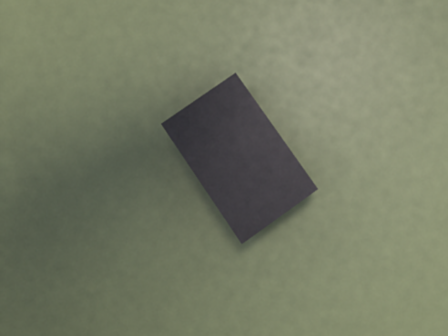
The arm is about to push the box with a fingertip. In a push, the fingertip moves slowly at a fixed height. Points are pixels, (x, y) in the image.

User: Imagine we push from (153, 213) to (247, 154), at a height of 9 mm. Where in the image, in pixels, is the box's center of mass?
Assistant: (242, 157)

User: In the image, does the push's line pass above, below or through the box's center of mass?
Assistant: Through it

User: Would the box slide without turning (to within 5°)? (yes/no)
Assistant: yes
